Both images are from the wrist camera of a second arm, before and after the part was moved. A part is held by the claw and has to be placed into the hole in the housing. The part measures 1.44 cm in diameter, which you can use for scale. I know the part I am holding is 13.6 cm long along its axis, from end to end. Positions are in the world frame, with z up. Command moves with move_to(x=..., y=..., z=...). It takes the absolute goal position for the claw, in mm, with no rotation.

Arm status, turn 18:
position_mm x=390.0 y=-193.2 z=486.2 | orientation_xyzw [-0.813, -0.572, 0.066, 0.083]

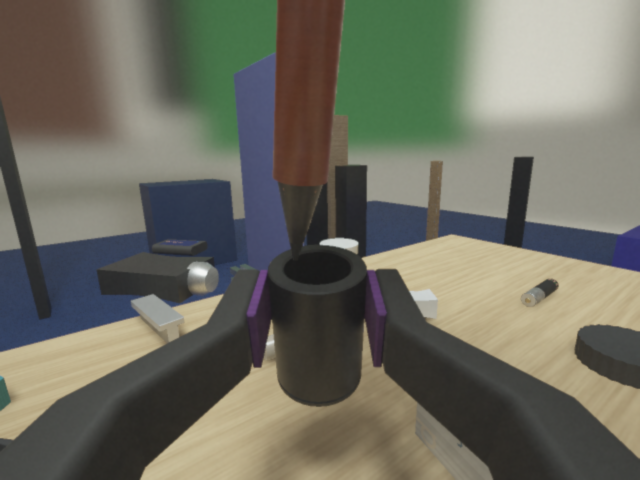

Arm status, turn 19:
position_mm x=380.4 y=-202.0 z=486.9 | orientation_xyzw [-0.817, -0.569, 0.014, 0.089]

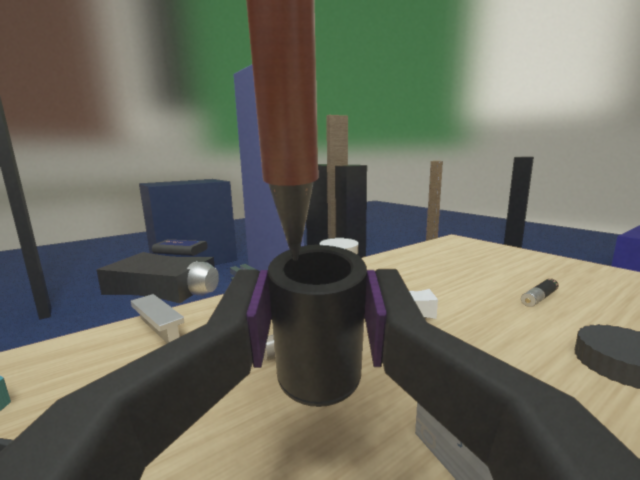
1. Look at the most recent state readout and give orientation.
[-0.817, -0.569, 0.014, 0.089]

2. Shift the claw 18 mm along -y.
move_to(x=380.4, y=-220.0, z=486.9)

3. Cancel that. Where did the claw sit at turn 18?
x=390.0 y=-193.2 z=486.2
